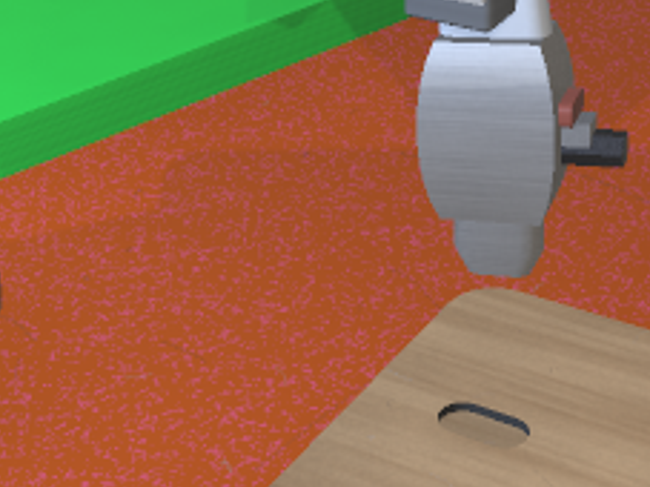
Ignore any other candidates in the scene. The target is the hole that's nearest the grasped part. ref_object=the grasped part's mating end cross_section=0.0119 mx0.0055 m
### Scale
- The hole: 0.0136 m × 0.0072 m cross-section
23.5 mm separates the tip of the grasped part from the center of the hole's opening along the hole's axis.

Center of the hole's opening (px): (483, 424)
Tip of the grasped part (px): (499, 269)
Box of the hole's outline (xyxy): [437, 402, 529, 448]
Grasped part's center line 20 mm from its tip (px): (497, 126)
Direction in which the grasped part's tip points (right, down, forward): [0.08, 0.85, 0.52]
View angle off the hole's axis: 51°
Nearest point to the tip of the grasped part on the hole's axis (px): (485, 284)
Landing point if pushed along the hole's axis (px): (496, 408)

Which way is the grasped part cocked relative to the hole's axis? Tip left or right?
Right

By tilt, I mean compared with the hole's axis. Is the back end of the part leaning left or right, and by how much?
Left, 2°

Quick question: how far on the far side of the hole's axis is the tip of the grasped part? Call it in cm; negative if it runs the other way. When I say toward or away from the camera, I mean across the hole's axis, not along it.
+0.37

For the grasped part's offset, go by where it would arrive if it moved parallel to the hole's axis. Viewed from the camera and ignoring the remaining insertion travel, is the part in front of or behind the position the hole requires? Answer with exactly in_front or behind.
behind

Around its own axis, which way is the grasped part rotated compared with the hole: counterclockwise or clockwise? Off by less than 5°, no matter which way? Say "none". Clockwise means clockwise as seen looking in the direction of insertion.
Counterclockwise

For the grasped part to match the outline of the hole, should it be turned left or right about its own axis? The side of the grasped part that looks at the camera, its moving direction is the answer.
Left

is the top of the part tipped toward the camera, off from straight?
no

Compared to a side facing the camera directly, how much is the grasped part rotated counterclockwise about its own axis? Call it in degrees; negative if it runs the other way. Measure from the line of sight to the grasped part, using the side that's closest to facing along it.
-14
